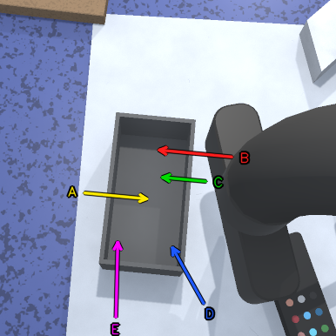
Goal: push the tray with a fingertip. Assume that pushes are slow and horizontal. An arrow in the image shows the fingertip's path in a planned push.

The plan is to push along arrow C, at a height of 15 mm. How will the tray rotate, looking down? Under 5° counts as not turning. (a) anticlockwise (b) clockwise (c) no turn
a
